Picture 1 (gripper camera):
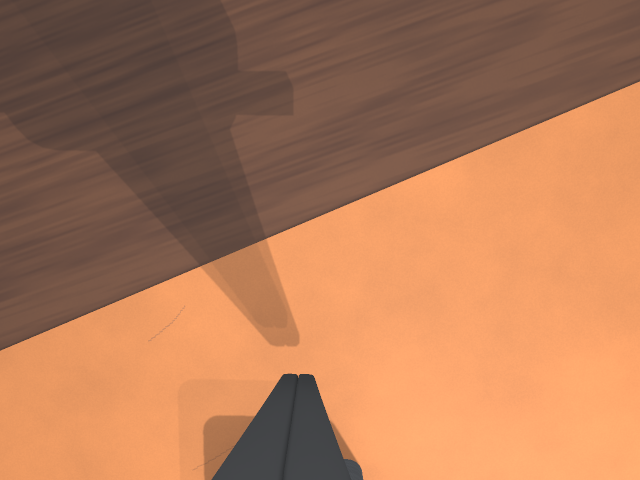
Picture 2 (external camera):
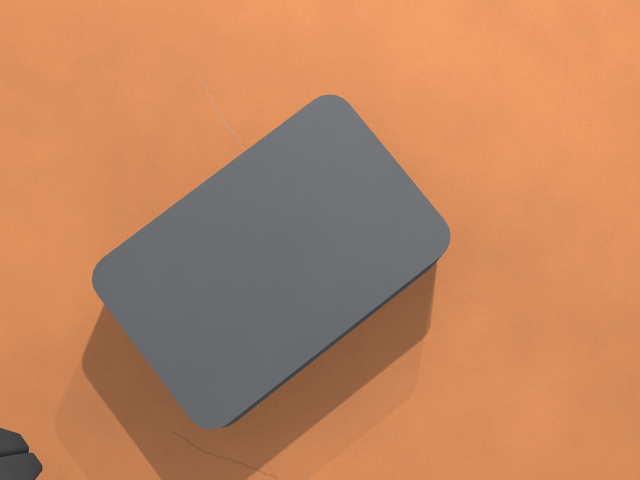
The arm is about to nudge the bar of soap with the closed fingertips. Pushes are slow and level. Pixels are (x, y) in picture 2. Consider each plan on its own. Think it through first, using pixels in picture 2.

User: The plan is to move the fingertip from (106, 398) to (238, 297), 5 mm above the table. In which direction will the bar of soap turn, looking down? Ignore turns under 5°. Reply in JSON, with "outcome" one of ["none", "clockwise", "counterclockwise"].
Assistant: Center of mass: (274, 263)
The line of the push goes through the center of mass.
That leaves almost no lever to turn it.
Answer: {"outcome": "none"}

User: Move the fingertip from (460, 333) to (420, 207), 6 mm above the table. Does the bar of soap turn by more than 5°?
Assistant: Center of mass: (274, 263)
Looking along the push, its line passes 49 mm right of the center of mass.
Pushing on the right turns it counterclockwise.
Answer: Yes.
